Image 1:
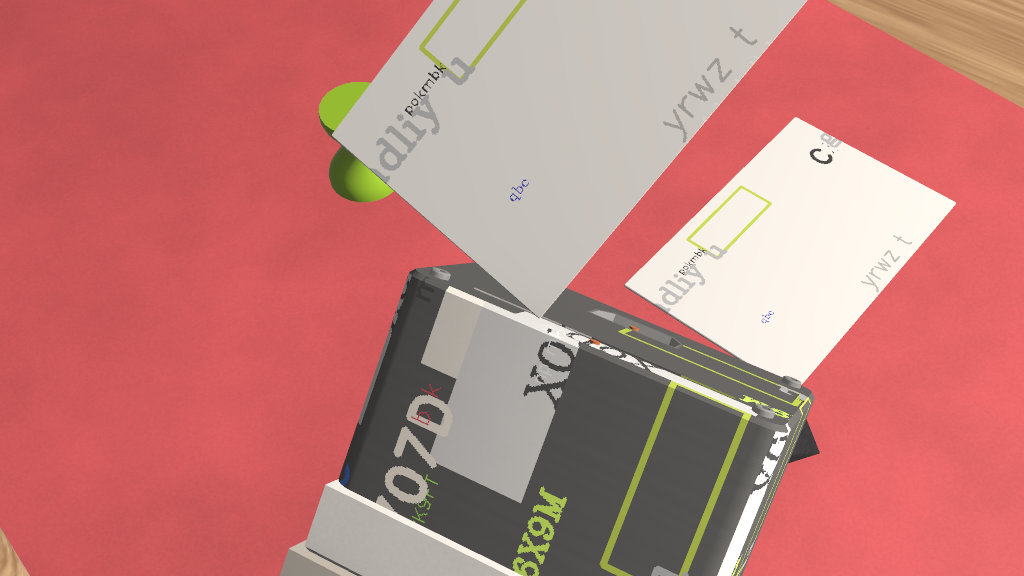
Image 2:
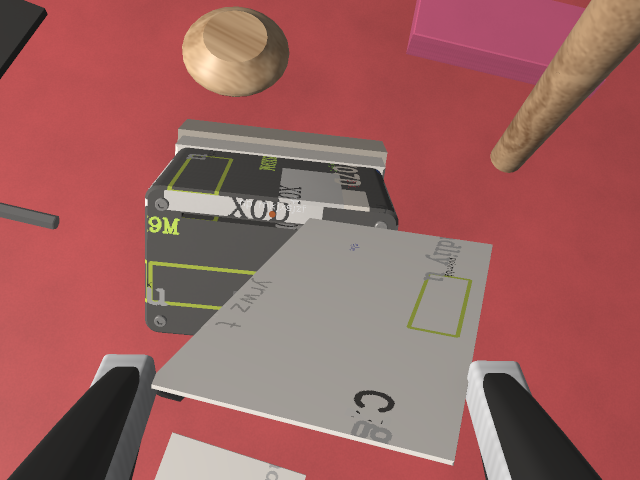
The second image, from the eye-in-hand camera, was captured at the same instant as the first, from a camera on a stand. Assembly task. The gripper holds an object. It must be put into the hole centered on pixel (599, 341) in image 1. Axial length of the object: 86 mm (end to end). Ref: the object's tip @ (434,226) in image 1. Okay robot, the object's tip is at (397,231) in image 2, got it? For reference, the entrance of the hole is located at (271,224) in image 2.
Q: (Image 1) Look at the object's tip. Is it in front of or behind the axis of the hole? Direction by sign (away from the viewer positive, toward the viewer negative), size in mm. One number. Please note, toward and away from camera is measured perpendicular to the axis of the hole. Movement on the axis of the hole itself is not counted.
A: +5.5
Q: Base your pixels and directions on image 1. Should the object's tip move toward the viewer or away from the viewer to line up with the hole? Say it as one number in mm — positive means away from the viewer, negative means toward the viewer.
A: -5.5
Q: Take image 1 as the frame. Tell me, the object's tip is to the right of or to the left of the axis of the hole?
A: Left
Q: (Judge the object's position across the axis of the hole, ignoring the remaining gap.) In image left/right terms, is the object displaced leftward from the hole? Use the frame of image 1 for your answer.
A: Yes
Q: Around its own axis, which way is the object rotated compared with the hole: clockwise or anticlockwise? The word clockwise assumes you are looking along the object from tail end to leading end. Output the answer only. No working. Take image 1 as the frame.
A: Anticlockwise
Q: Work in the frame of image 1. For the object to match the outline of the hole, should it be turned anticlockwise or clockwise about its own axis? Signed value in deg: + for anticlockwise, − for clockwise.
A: -6
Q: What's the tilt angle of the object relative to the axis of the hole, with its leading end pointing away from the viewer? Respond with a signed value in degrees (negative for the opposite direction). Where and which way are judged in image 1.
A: +4
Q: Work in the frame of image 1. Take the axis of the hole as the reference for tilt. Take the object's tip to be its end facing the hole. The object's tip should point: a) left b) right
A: b
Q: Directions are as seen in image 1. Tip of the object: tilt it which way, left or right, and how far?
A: 19° to the right
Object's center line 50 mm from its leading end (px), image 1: (600,17)
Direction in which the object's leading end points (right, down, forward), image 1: [-0.62, 0.75, 0.22]
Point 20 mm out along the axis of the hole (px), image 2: (266,251)
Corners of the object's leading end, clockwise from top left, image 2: (314,218), (487,243), (487,246), (314,221)
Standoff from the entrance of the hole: 9.2 mm
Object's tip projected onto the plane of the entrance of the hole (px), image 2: (393,220)
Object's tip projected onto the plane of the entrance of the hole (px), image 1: (418,270)
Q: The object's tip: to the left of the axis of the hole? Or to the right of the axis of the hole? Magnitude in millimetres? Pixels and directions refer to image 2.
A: Right, 37.3 mm
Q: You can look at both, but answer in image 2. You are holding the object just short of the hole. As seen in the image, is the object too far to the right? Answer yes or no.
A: Yes
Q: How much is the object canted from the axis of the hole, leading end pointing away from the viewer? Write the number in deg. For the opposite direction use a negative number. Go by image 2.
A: +2
